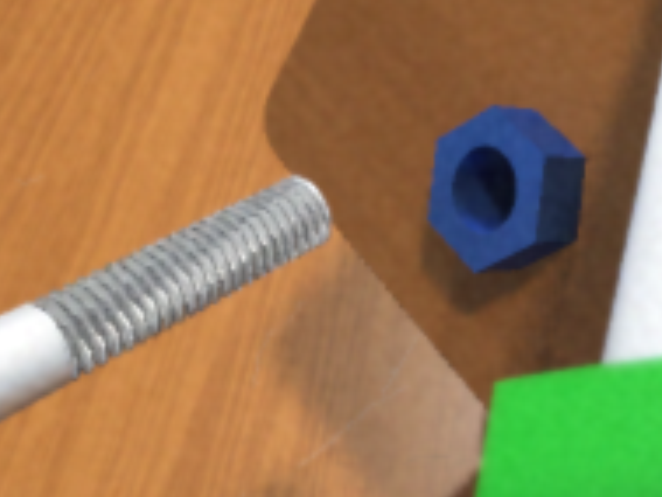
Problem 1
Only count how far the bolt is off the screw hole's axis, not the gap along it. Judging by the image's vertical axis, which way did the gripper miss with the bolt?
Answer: Down
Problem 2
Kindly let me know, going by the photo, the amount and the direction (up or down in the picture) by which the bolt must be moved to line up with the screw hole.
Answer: Up, 2.2 mm
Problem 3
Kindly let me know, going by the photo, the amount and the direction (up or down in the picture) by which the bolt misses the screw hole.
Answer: Down, 2.2 mm
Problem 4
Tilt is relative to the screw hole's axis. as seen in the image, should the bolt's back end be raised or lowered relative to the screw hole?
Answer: it should be raised.
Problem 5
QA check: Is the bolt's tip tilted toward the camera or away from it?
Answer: The tip is tilted 4° toward the camera.
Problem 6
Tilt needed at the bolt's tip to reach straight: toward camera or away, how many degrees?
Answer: Away, 4°
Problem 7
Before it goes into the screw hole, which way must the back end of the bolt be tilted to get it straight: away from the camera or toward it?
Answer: The back end must be tilted 4° toward the camera.
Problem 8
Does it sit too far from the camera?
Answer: Yes.
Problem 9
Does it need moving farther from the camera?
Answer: No.
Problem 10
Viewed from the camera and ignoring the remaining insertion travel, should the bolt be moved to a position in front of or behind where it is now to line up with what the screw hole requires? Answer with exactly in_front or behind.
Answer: in_front
